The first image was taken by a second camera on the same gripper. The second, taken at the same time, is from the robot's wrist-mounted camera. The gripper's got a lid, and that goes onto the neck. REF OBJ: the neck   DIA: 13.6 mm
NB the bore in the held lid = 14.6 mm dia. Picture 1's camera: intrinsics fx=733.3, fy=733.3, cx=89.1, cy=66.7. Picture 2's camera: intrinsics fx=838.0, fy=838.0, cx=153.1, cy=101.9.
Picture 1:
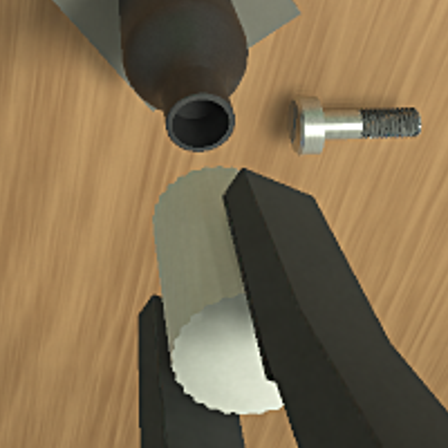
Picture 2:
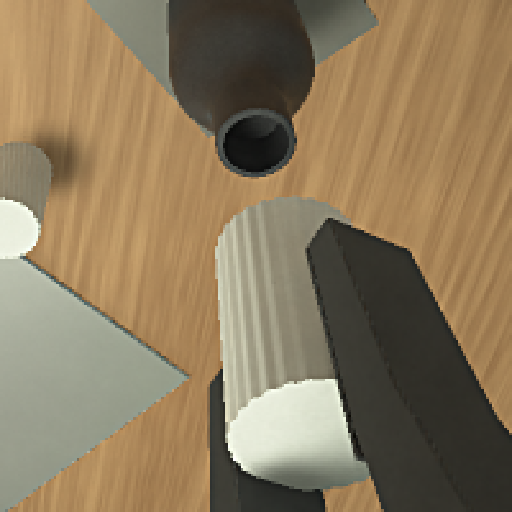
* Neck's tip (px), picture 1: x=200, y=124
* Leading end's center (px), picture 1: x=213, y=219
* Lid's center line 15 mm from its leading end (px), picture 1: x=230, y=280
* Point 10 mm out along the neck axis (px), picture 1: x=207, y=153
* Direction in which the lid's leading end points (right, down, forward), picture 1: [0.00, -0.39, 0.92]
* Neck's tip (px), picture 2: x=256, y=144
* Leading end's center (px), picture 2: x=286, y=251
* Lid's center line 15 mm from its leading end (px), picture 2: x=300, y=336
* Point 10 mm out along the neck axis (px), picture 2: x=262, y=177
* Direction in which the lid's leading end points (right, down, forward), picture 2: [0.02, -0.55, 0.84]
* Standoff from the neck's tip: 28.5 mm
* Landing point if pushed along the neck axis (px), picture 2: x=264, y=144
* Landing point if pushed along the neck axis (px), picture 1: x=193, y=123

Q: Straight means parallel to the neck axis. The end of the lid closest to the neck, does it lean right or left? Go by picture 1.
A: It leans left.

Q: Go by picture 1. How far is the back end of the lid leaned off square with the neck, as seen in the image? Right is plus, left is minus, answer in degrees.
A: 1.8°

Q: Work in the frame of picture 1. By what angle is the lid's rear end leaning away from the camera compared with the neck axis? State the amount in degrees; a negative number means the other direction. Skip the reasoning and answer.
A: -4.9

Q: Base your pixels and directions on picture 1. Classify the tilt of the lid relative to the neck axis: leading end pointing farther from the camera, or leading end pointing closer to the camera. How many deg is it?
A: 4.9 degrees farther

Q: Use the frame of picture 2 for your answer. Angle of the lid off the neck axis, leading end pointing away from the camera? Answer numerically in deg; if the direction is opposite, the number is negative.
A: -4.9

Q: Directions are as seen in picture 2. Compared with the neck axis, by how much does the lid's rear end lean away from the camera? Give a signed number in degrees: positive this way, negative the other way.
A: 4.9
